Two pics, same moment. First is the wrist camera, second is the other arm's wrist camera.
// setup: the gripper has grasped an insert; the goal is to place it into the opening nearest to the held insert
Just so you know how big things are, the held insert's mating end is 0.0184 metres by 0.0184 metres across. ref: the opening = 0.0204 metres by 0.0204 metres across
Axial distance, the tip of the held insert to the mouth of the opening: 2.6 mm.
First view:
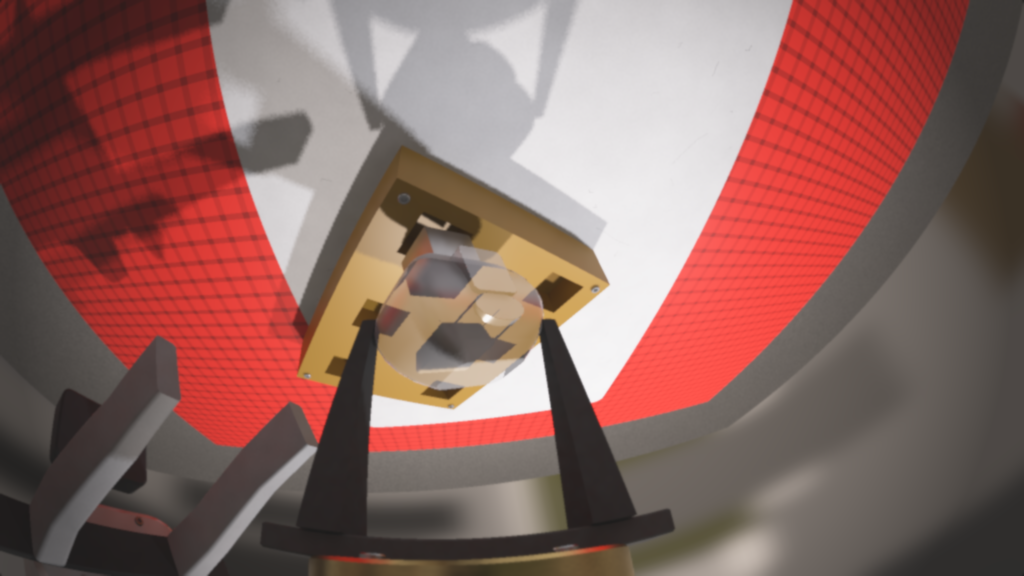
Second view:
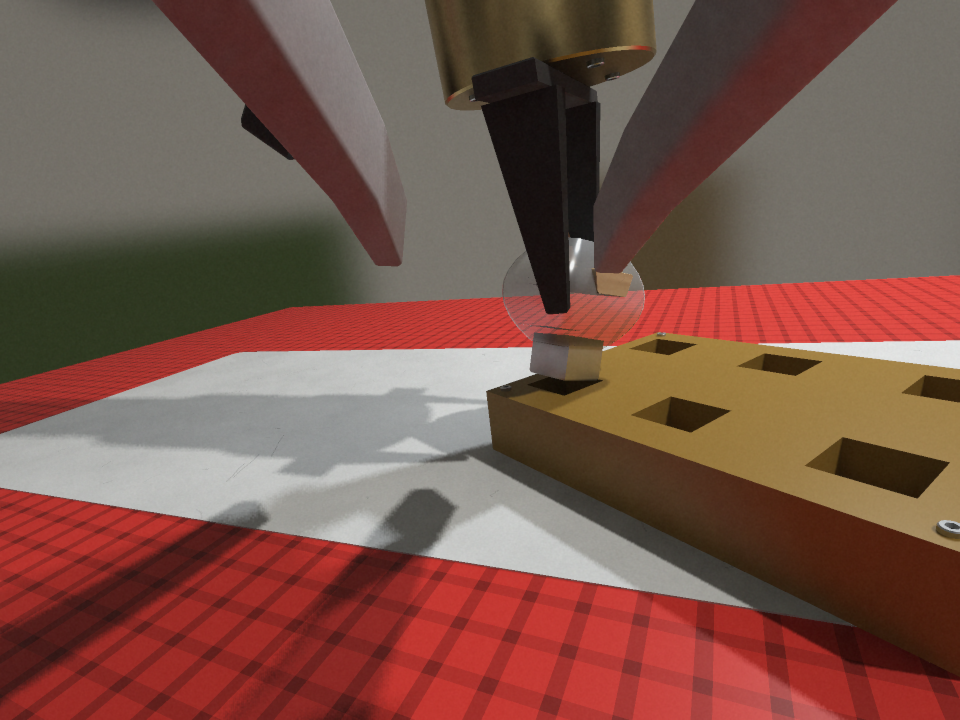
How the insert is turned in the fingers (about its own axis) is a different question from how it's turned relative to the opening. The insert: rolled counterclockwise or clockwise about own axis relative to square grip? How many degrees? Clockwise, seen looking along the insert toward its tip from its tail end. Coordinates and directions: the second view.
clockwise, 32 degrees

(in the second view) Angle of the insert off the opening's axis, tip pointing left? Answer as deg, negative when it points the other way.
11

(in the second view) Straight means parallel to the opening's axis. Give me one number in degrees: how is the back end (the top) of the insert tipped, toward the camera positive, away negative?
-11°

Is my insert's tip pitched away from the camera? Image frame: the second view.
No.

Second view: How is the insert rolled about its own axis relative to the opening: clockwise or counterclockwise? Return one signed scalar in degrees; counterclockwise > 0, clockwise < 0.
2

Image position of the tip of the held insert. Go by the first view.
x=434, y=247

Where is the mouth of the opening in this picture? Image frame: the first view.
x=434, y=243

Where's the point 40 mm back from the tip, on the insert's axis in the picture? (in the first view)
x=470, y=346

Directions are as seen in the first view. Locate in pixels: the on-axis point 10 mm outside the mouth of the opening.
x=435, y=262

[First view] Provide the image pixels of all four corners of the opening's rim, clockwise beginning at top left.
x=423, y=211, x=473, y=234, x=443, y=270, x=396, y=252

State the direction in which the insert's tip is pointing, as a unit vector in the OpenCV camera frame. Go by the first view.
[-0.38, -0.79, 0.48]

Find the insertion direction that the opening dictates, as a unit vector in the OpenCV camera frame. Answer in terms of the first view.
[-0.18, -0.73, 0.65]

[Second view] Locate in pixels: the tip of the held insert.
x=563, y=376

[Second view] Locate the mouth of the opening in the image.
x=564, y=382

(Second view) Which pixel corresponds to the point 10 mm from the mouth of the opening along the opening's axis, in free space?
x=562, y=357

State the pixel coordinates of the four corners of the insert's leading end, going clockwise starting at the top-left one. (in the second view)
x=530, y=372, x=562, y=372, x=596, y=380, x=564, y=380

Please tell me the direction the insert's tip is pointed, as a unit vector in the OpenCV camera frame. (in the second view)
[-0.11, 0.99, 0.11]

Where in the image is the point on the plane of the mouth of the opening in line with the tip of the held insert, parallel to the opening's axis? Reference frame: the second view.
x=564, y=382

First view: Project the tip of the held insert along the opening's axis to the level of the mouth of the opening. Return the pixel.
x=434, y=242
